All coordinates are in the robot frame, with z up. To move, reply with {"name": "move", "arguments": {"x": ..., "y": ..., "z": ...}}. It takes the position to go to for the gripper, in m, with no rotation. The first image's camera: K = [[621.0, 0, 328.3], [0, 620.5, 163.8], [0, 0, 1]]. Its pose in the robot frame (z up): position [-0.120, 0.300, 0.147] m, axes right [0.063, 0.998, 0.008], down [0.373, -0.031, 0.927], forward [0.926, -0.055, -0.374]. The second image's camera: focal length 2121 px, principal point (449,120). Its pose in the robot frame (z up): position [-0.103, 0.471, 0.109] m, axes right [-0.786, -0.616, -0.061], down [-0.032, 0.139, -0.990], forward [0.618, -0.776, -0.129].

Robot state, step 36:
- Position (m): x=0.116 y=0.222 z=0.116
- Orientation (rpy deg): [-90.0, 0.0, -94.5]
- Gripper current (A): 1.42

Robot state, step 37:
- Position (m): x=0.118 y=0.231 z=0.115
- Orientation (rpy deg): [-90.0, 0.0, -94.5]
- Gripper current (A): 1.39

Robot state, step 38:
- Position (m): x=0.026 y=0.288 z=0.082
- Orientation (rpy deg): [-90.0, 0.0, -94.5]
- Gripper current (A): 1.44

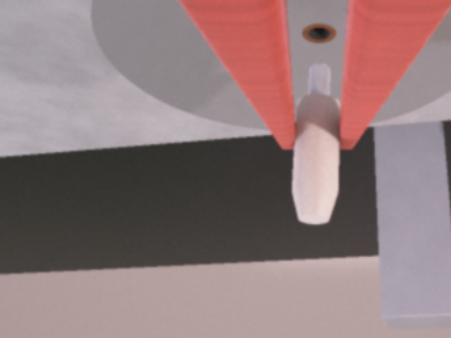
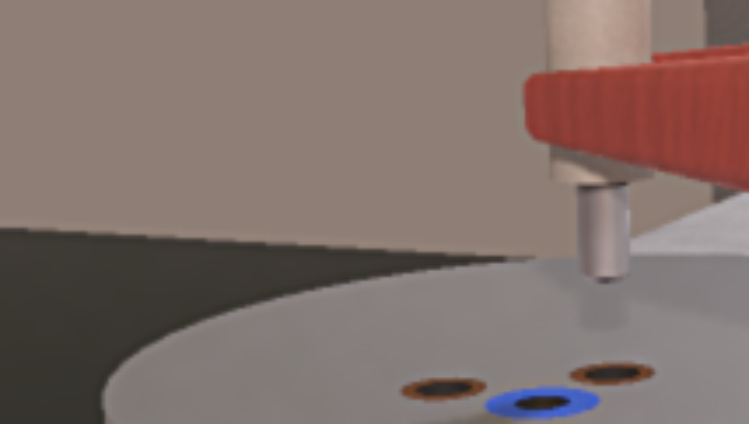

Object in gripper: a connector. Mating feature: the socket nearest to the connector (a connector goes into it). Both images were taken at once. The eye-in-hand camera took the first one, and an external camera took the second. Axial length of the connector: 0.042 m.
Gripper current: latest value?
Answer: 1.44 A

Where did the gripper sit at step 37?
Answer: x=0.118 y=0.231 z=0.115

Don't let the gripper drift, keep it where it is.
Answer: {"name": "move", "arguments": {"x": 0.026, "y": 0.288, "z": 0.082}}
